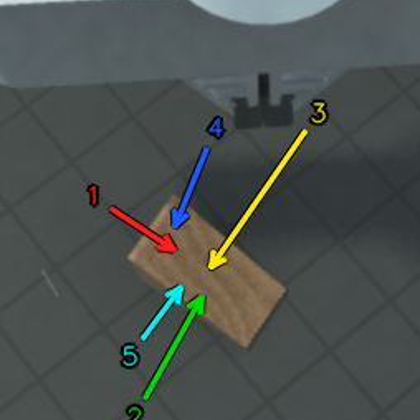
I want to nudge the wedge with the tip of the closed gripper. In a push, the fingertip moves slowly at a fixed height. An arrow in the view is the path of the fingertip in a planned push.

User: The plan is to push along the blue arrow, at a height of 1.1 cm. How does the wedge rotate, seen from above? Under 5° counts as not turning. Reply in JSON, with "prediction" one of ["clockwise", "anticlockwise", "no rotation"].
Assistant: {"prediction": "anticlockwise"}
